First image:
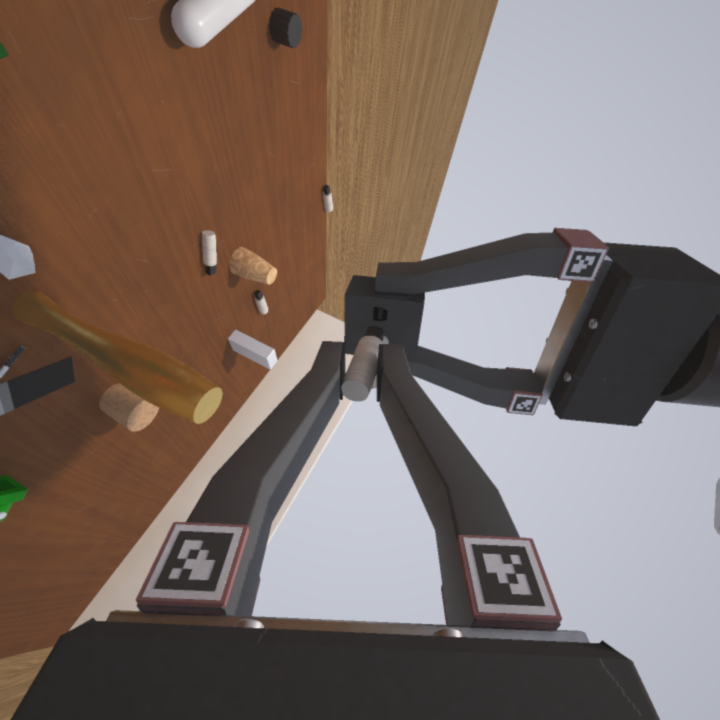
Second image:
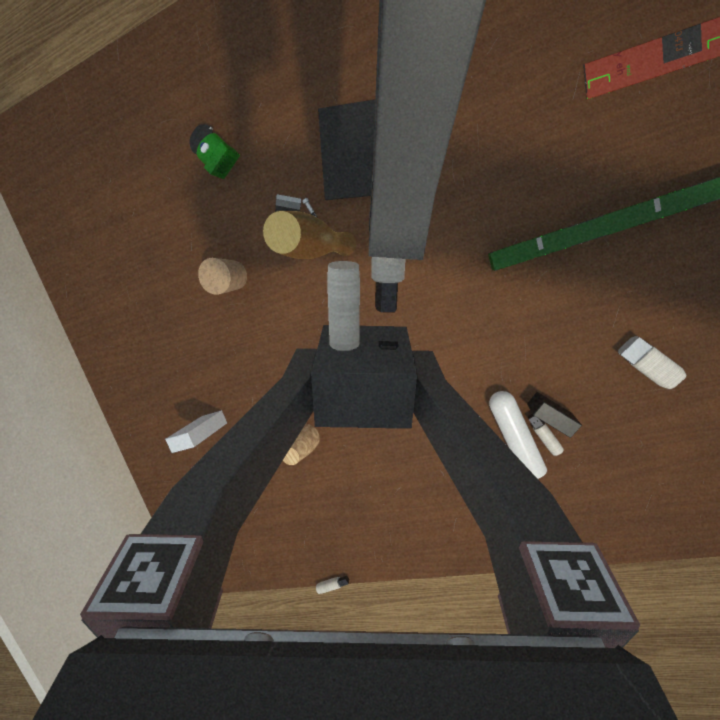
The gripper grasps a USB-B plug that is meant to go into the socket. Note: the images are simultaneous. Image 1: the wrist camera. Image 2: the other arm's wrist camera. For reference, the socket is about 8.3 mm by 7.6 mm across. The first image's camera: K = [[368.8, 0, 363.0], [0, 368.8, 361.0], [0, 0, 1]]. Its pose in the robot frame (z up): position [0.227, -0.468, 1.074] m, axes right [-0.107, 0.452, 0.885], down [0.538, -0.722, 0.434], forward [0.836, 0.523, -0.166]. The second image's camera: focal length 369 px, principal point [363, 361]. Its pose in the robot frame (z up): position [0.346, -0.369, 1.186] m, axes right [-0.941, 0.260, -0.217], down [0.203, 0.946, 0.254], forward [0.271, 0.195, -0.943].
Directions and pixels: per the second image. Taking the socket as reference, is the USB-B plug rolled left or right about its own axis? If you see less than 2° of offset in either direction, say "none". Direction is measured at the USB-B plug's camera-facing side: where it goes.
right
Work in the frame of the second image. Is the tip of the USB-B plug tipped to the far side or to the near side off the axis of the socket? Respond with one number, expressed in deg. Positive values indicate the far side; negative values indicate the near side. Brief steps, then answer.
If it were straight, the USB-B plug would be seen about 68° from end-on
It's seen about 72° from end-on
Its tail end leans 72 - 68 = 4° to the far side, so its tip points to the near side
Answer: -4
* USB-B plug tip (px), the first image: [376, 332]
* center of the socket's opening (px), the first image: [380, 314]
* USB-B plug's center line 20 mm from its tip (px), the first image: [367, 355]
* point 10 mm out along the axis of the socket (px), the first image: [377, 324]
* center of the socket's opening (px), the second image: [388, 345]
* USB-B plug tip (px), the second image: [386, 309]
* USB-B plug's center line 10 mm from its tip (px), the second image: [387, 284]
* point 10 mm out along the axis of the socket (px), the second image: [389, 323]
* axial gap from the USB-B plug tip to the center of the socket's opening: 15.8 mm
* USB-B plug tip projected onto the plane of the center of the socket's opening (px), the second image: [384, 345]
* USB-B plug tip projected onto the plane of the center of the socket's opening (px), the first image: [380, 317]
